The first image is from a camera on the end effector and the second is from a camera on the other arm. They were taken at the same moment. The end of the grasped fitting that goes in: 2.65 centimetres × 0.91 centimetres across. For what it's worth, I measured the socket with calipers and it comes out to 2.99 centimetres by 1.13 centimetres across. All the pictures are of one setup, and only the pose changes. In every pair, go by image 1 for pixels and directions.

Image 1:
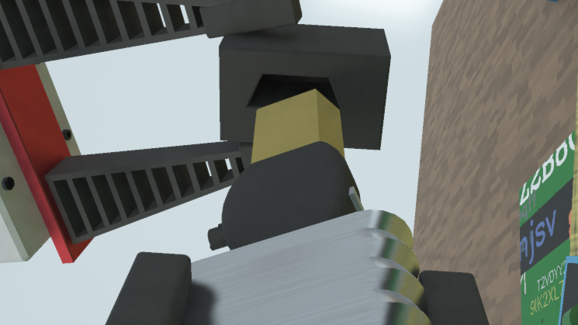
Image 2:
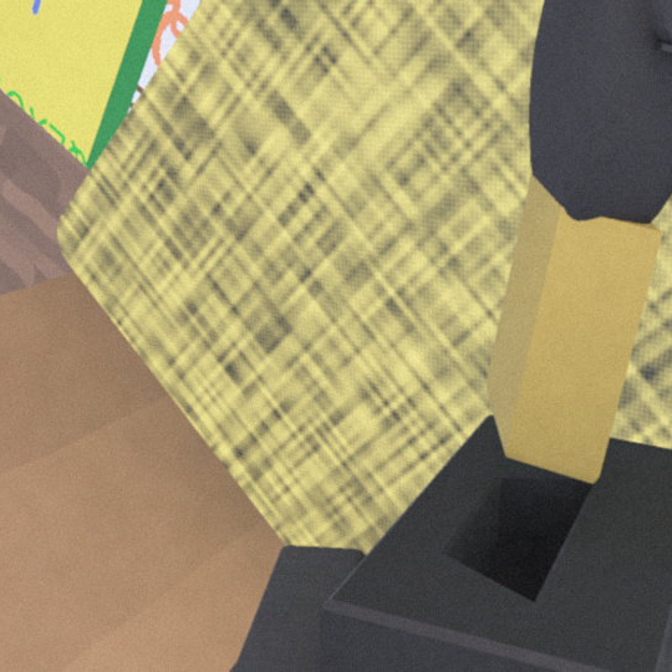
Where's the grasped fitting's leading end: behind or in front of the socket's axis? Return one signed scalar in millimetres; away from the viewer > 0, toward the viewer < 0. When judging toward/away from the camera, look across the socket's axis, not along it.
0.4

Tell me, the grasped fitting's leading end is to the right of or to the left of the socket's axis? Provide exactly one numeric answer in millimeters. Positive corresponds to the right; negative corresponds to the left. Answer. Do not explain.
-0.1

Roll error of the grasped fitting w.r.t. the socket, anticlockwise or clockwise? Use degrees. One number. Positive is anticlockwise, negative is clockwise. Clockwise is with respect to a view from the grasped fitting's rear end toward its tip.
25

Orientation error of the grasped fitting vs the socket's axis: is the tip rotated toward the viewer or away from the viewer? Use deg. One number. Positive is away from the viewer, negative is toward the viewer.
-7

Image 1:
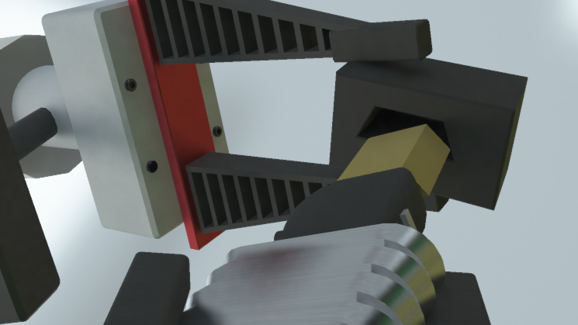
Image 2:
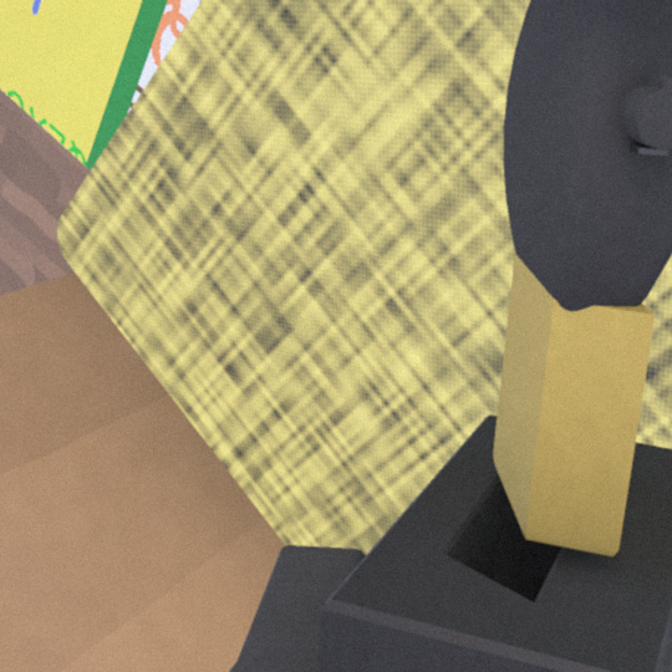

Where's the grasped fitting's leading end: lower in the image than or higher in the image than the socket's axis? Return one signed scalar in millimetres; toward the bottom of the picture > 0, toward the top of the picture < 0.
2.5

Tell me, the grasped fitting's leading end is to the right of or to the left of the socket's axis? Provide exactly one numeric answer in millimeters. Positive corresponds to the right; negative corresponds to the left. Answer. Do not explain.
0.2

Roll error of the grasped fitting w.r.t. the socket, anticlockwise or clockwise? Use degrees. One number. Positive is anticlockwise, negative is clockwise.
28

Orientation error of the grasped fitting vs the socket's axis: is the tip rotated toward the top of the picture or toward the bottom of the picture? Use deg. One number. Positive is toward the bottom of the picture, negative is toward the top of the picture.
-2

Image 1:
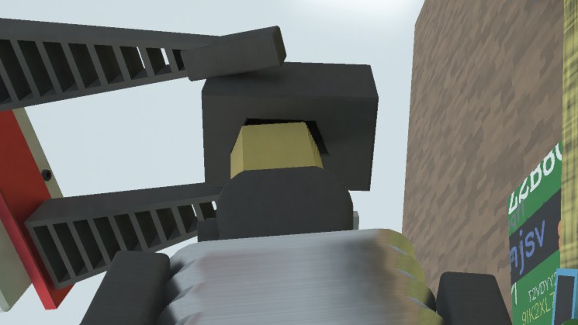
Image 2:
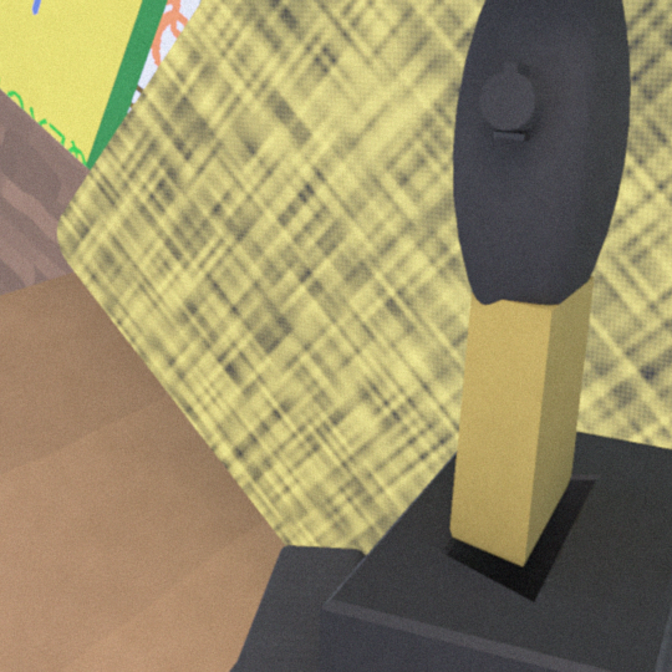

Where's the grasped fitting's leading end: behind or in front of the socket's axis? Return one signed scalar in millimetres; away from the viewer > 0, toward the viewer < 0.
-0.7

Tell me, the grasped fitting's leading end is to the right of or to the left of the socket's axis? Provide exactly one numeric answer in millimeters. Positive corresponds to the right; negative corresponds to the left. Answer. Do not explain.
-2.1

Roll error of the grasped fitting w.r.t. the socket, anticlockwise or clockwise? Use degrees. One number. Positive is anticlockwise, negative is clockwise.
3

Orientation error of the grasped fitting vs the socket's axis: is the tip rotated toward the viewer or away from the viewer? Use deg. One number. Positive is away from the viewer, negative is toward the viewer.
1

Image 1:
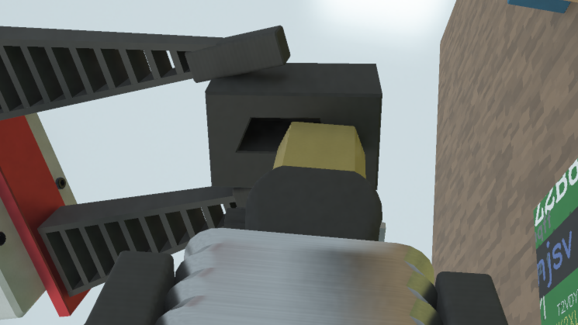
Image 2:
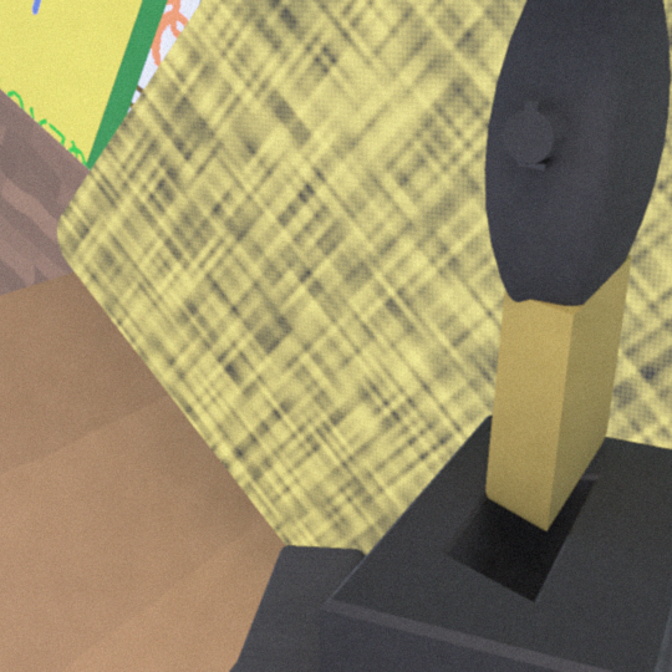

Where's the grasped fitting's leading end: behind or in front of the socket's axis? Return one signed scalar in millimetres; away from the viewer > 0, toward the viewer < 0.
-1.3

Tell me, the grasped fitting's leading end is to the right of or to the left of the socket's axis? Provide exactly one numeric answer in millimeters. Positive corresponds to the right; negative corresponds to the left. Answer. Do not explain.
11.2

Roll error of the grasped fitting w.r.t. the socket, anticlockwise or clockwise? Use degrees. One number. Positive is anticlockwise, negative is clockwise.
-3

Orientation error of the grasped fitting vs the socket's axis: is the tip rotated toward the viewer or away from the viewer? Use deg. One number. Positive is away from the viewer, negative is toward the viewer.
-2
